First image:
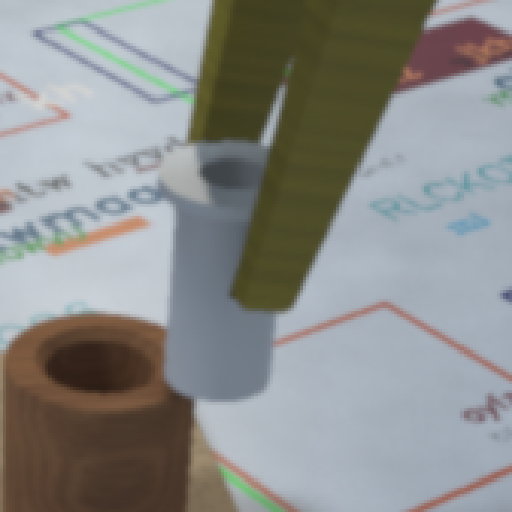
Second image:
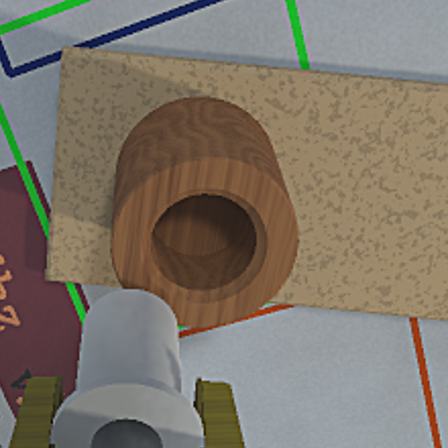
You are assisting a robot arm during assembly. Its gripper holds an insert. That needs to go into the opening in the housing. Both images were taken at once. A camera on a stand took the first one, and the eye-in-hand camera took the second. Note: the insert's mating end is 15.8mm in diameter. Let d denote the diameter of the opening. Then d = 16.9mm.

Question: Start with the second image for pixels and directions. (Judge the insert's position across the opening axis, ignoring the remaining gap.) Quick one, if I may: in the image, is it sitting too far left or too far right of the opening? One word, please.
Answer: left
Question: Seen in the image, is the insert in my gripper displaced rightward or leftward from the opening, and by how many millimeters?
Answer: Leftward, 12.4 mm
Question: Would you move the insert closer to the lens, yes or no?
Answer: Yes
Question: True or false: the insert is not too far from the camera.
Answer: False
